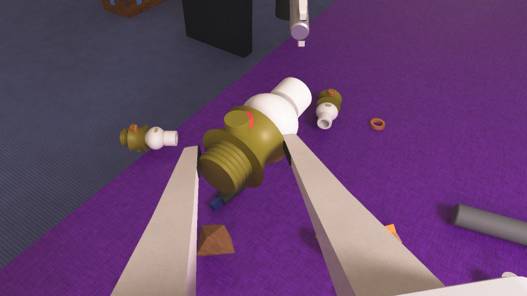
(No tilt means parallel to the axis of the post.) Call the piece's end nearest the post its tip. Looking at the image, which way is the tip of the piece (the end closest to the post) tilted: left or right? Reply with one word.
right

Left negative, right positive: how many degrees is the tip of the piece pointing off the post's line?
31°

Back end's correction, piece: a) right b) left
a

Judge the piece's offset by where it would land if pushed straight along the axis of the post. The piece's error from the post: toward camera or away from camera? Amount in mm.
Toward camera, 3.5 mm.

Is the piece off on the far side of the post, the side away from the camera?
No

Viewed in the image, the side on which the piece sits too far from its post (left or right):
Left

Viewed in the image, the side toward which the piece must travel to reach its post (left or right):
Right

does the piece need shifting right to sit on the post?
yes
